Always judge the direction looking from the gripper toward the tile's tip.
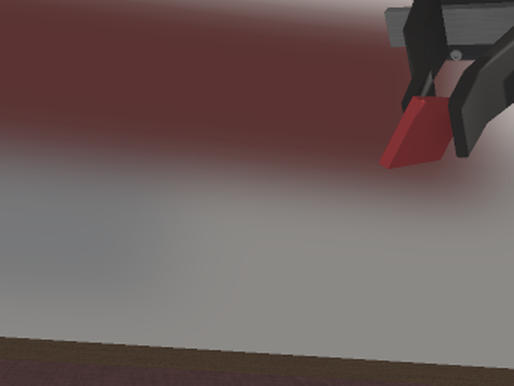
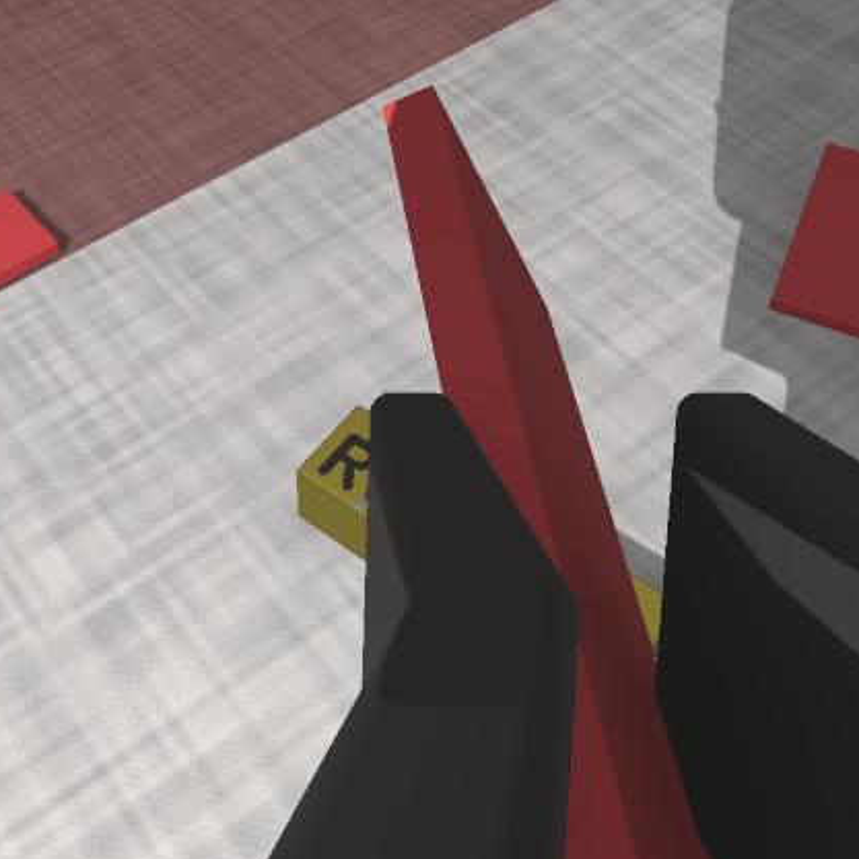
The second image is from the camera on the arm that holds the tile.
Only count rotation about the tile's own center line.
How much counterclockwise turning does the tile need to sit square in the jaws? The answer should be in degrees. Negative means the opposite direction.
-29
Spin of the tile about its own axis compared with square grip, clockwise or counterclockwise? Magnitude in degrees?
Counterclockwise, 29 degrees
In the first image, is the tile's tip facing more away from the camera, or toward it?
Toward
